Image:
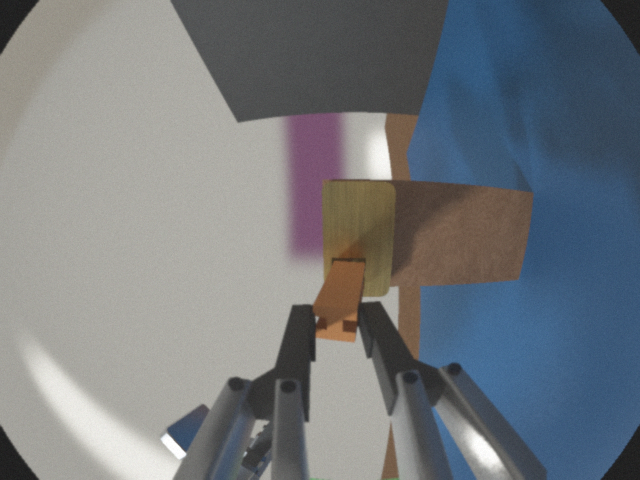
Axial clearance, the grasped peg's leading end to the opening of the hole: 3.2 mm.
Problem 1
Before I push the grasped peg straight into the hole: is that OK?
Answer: No. Tilt the grasped peg's tail end 8 deg right, pivoting on its leading end. Then slide it straight in.
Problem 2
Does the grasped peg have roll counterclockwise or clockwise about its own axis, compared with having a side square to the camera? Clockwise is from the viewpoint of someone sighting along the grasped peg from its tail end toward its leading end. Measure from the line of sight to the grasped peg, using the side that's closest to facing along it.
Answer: counterclockwise
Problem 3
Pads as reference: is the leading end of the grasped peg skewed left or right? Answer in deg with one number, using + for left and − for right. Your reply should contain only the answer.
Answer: -15
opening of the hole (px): (348, 273)
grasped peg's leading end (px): (349, 275)
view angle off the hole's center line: 24 deg
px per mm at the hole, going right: 1.6
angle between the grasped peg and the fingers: 15 deg
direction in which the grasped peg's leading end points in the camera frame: [0.24, -0.30, 0.92]
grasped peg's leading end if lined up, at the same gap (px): (348, 275)
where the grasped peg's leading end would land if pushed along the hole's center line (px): (349, 273)
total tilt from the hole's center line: 8 deg
